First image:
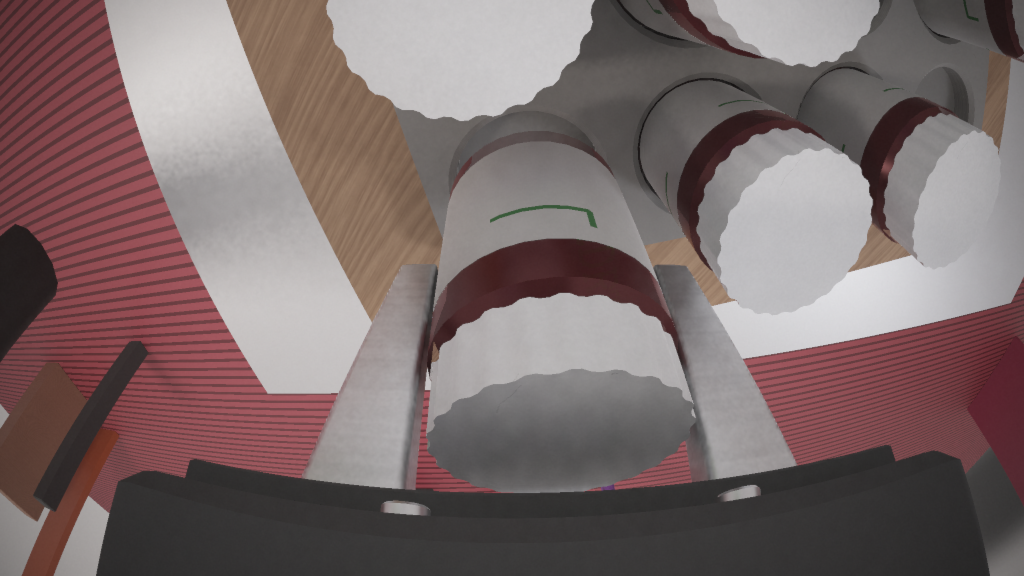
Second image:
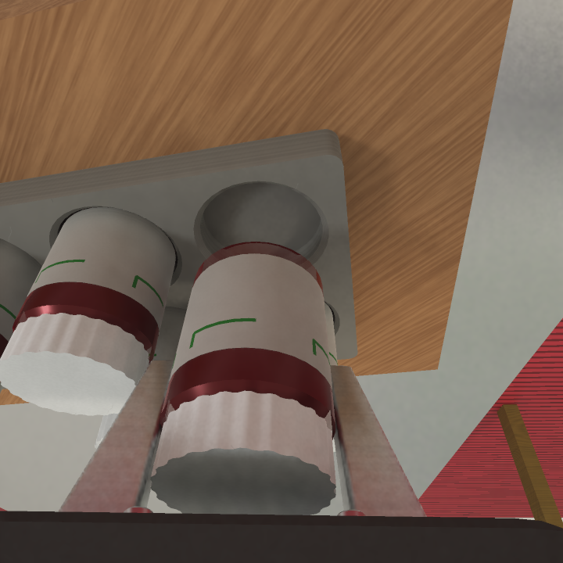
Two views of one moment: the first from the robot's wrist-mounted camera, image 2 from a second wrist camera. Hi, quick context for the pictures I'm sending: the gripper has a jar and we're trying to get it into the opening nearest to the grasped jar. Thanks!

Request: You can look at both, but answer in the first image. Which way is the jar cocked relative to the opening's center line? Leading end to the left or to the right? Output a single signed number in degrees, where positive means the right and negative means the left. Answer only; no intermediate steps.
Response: -0.3

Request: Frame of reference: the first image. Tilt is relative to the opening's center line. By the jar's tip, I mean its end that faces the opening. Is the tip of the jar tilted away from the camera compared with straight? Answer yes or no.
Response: no

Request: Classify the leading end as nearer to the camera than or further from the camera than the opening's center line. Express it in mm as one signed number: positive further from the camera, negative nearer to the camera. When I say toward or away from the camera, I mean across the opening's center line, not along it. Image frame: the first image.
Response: -3.4
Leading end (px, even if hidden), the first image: (534, 205)
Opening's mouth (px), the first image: (529, 184)
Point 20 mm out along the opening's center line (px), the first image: (533, 216)
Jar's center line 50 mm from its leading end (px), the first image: (555, 374)
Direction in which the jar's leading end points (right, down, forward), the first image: [-0.03, -0.68, 0.73]
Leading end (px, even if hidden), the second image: (258, 289)
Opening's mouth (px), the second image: (261, 237)
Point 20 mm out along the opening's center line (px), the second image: (259, 280)
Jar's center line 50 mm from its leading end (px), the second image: (248, 433)
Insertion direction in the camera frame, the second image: [0.01, -0.75, 0.66]
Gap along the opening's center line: 20.9 mm
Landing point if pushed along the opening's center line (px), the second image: (260, 244)
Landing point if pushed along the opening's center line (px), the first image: (530, 173)
